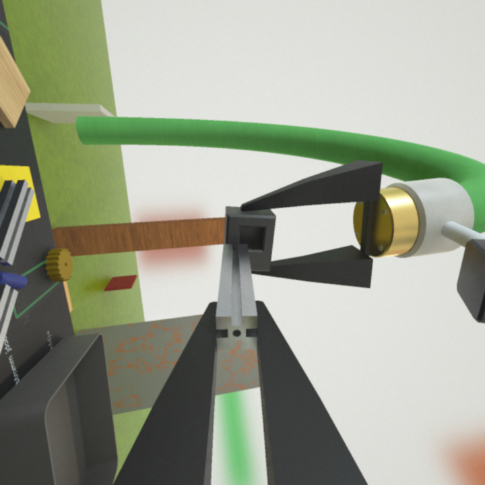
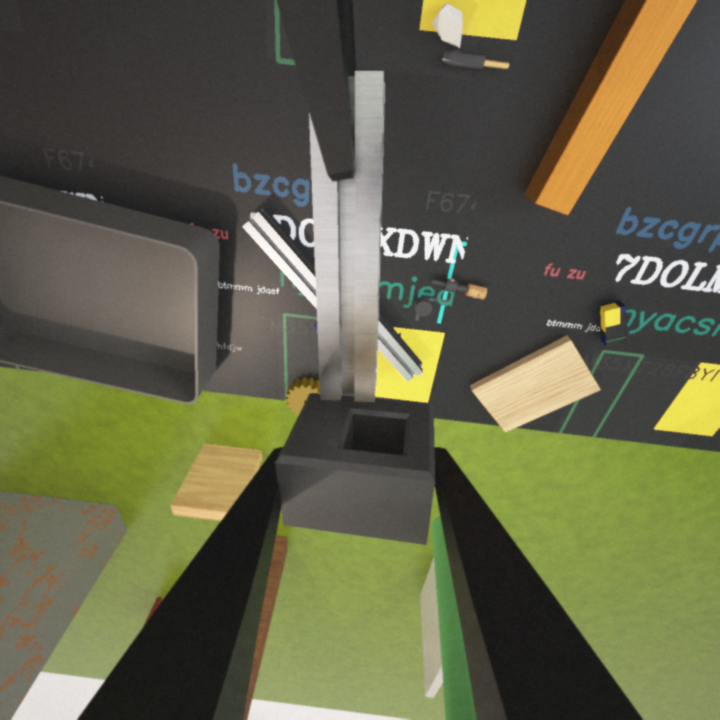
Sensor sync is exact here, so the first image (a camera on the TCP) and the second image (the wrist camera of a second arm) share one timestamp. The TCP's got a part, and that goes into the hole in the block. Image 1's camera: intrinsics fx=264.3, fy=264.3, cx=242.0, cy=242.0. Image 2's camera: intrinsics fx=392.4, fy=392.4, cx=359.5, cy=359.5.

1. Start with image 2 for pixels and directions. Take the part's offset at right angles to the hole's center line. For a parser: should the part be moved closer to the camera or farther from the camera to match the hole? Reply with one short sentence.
It should be moved closer to the camera.
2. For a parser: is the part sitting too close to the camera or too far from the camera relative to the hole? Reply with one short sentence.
It is too far from the camera.
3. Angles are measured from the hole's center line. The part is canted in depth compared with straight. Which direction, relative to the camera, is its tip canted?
Toward the camera
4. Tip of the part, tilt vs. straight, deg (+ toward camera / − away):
4°
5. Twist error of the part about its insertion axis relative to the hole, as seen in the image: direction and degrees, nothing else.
counterclockwise 4°
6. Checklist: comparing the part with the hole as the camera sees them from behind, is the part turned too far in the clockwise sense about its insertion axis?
No
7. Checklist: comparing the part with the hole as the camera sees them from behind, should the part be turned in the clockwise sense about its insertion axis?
Yes
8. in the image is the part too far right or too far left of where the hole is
too far left
